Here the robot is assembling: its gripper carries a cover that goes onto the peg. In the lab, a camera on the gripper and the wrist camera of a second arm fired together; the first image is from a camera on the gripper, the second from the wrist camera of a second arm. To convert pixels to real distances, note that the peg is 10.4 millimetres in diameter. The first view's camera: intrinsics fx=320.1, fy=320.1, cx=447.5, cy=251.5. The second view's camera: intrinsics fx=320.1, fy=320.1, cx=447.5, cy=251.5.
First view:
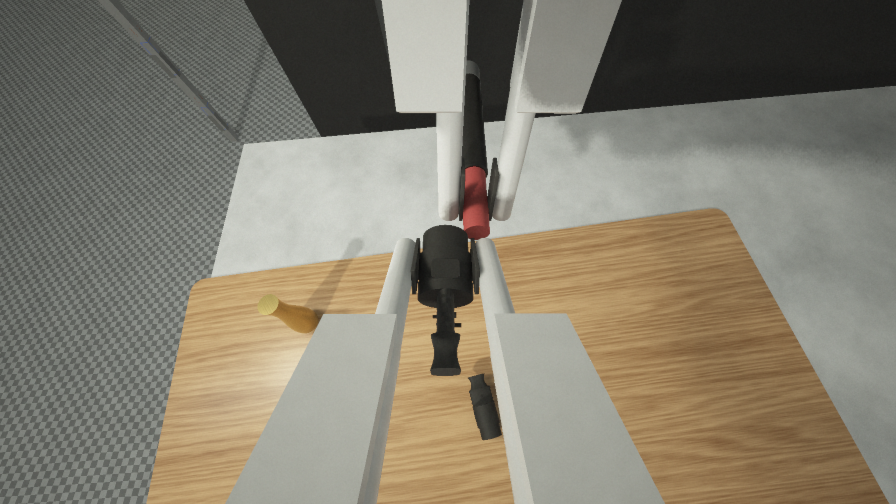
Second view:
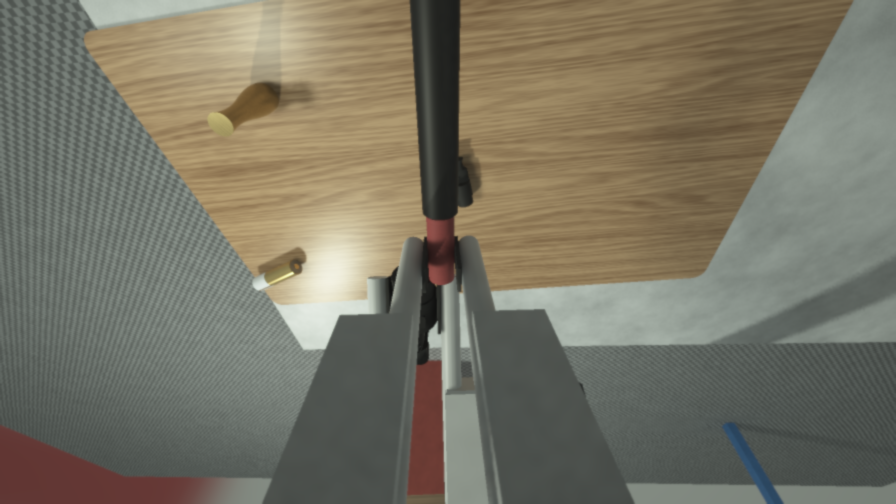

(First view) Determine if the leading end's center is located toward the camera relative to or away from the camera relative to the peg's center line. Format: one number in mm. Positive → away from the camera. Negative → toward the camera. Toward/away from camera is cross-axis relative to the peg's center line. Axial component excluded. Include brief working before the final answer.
The first view: leading end at (445, 236), peg at (476, 233)
The second view: leading end at (412, 273), peg at (441, 276)
Let g be the gap along the axis, d the offset away from the first view's camera, and s the offset to the right in the first view
s ≈ -12.4 mm
In the first view it looks 0.7 mm out along the axis: 0.84 g + 0.53 d + 0.03 s = 0.7
In the second view it looks -1.5 mm out along the axis: 0.77 g - 0.64 d + 0.04 s = -1.5
Solving: g = 0.2 mm, d = 1.8 mm
Final answer: +1.8
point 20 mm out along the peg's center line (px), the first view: (479, 279)
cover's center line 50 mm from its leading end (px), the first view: (445, 368)
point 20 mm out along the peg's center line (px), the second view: (442, 311)
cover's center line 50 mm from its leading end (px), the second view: (419, 350)
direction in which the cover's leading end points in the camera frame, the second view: [-0.01, -0.82, -0.58]
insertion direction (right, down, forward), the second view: [-0.01, -0.82, -0.58]
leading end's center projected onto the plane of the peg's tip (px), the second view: (412, 273)
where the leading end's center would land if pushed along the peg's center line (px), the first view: (445, 236)
